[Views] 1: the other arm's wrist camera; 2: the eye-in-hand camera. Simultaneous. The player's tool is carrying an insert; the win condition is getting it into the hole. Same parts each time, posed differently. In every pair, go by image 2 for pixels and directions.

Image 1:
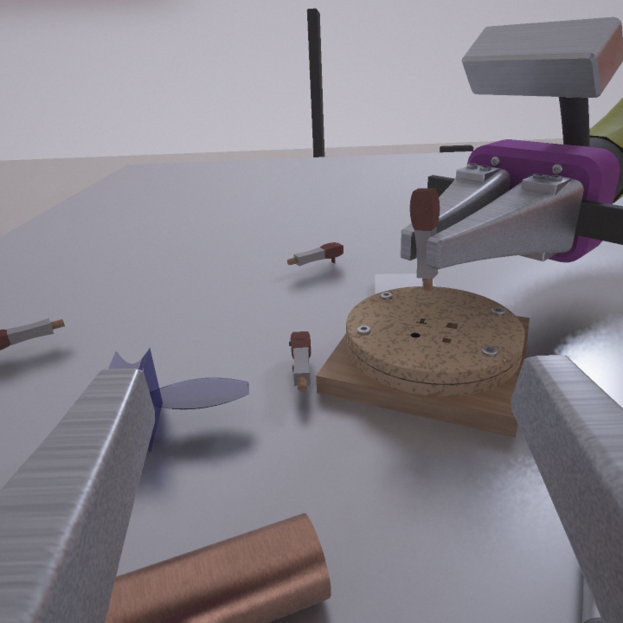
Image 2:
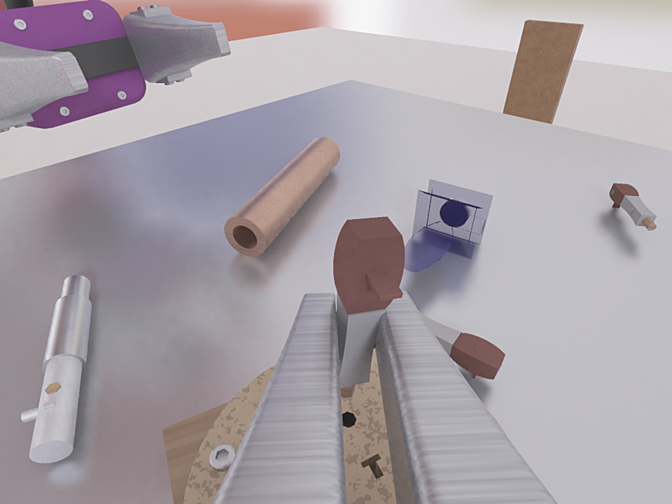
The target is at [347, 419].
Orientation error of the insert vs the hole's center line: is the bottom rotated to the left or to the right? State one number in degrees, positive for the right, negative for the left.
-6

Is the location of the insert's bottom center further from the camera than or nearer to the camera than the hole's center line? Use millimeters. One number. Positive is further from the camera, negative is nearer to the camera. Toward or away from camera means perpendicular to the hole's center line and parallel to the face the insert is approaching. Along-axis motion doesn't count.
-6

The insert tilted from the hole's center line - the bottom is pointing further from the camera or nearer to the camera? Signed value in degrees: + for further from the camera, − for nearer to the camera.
-1

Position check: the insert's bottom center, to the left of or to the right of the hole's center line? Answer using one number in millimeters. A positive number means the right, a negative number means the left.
-1
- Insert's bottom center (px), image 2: [344, 390]
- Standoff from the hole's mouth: 23 mm

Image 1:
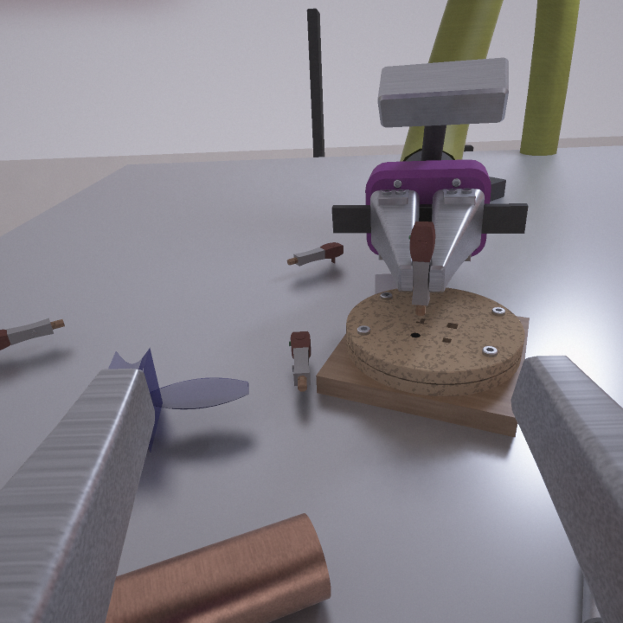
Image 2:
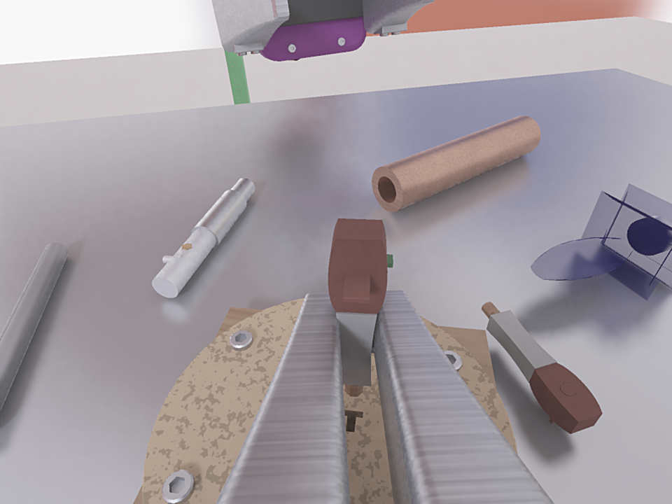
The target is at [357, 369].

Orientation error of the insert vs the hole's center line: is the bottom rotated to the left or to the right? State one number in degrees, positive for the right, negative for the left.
-1

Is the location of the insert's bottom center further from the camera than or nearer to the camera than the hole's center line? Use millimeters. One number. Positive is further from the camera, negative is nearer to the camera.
-10

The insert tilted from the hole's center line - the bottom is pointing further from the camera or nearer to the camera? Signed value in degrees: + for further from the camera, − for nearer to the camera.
-1

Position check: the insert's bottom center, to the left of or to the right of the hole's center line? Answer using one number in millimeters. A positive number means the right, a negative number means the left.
-1
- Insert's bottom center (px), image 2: [354, 389]
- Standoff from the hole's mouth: 6 mm

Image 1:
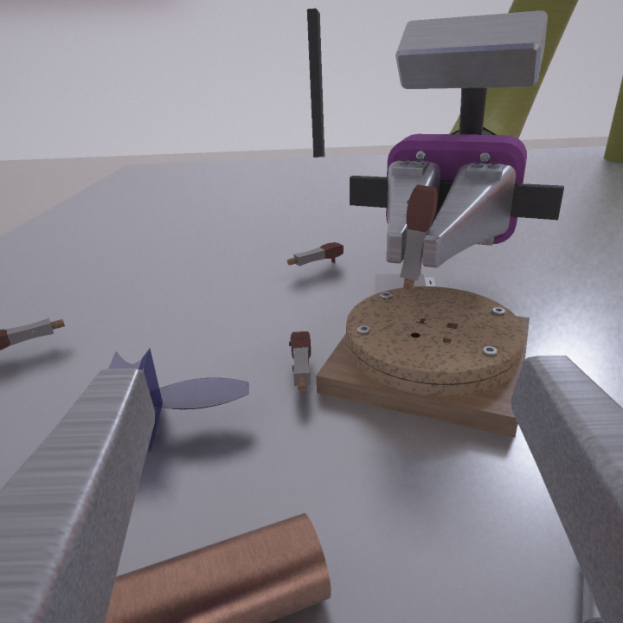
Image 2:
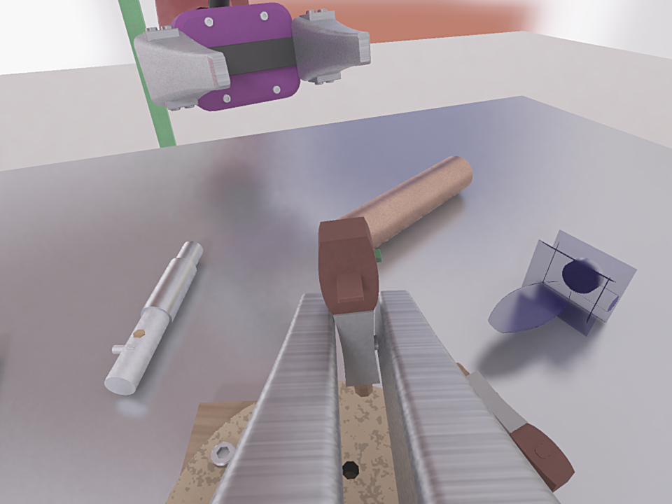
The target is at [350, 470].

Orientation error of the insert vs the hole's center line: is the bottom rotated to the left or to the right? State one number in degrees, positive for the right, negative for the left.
6

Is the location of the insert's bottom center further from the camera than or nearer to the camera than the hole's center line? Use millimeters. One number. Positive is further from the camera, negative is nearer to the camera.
7

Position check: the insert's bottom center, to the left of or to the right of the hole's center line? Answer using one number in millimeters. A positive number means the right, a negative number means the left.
2
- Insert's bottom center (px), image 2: [363, 389]
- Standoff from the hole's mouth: 27 mm

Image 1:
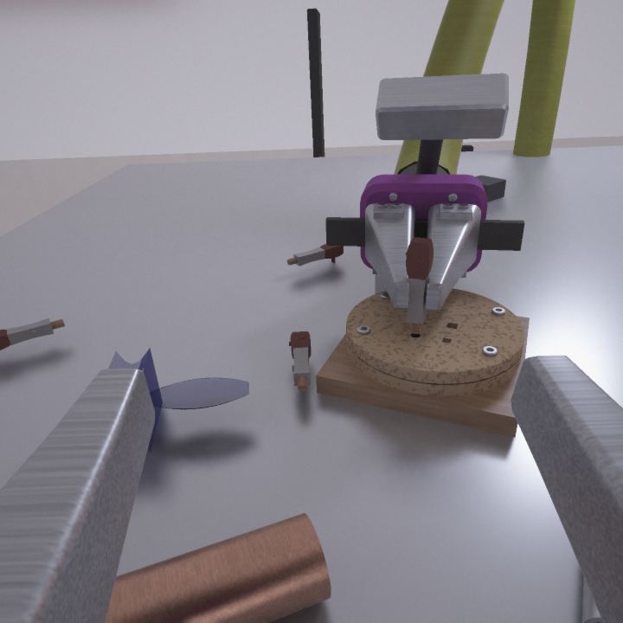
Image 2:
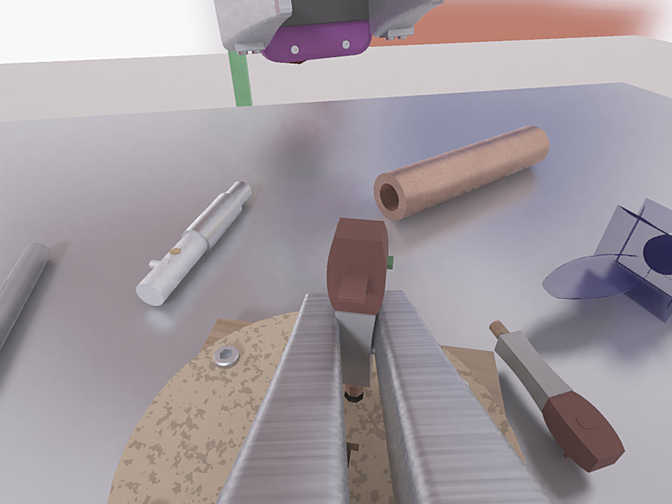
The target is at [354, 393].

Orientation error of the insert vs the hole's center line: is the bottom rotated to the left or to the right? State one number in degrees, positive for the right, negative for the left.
0

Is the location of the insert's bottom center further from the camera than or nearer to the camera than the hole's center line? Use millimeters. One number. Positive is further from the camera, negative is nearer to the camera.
0

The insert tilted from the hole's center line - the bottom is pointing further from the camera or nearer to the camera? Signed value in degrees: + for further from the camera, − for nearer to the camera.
0

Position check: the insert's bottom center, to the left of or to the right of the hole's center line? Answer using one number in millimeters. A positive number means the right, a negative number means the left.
0
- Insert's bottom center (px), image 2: [354, 389]
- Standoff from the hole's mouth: 2 mm

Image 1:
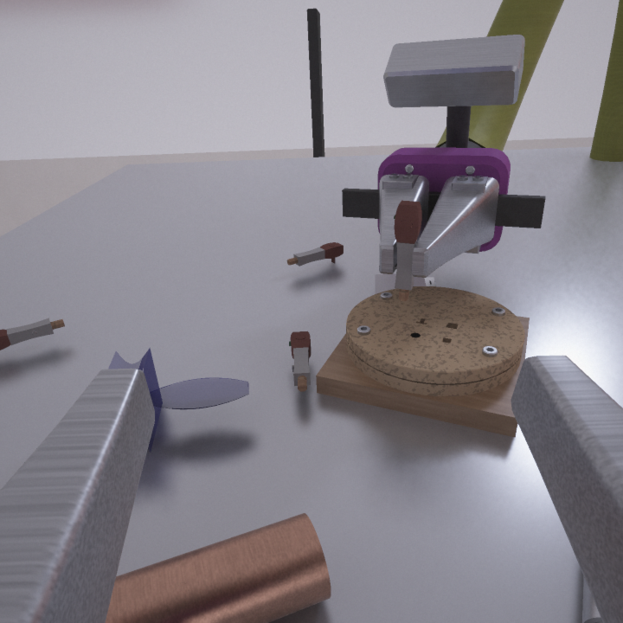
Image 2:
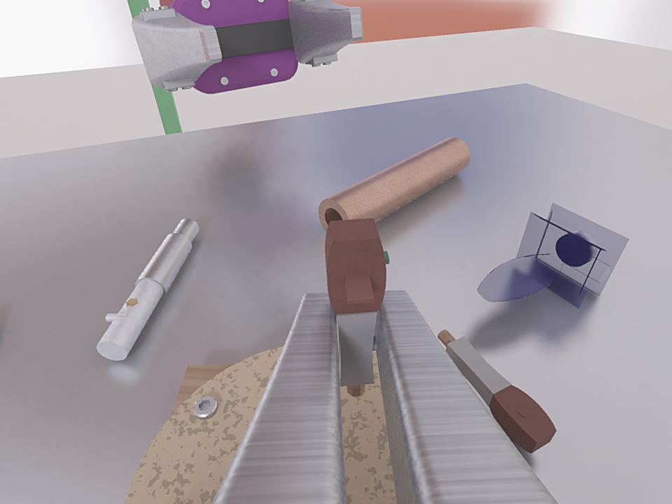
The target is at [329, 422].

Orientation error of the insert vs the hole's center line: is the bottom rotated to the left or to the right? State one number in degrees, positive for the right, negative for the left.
1

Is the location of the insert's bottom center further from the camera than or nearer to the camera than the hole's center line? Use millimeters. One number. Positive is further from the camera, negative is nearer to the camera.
-2

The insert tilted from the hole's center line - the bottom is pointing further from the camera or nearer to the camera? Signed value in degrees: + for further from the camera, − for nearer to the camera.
0

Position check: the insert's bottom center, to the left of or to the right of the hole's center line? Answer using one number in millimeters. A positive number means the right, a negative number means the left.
7
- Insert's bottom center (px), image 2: [355, 389]
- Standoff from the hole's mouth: 18 mm

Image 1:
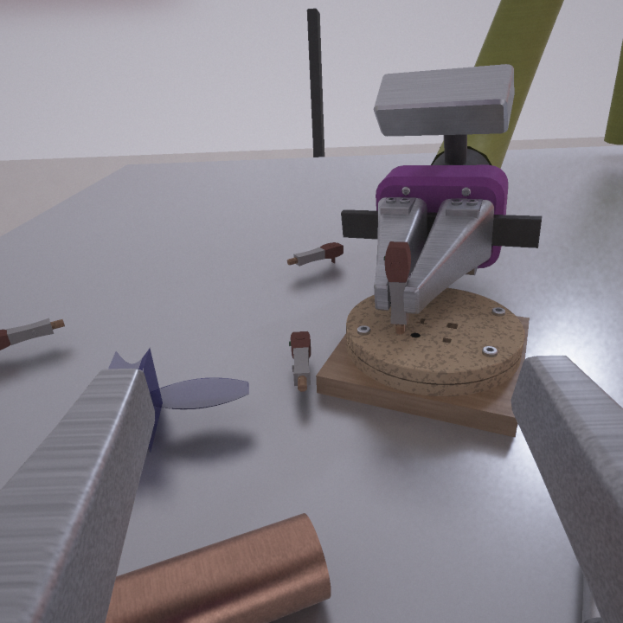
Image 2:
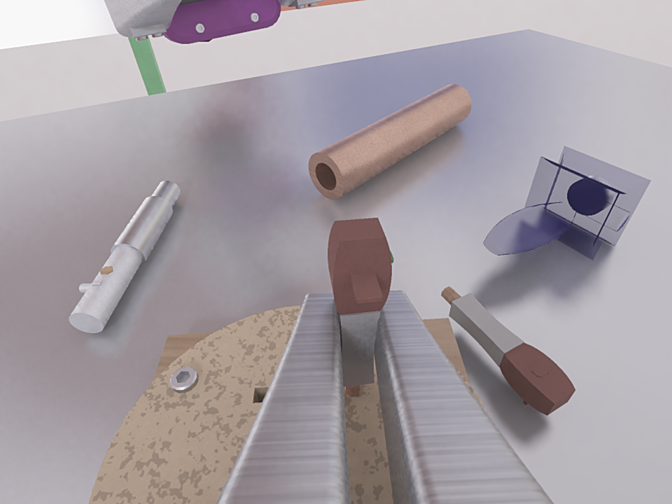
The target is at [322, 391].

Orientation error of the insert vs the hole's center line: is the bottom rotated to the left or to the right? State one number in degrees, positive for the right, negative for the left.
-3

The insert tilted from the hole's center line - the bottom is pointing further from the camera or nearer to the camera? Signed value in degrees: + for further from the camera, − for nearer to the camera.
-4

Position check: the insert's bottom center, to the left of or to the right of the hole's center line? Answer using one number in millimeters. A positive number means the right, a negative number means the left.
8
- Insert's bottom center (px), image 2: [354, 389]
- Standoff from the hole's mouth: 0 mm
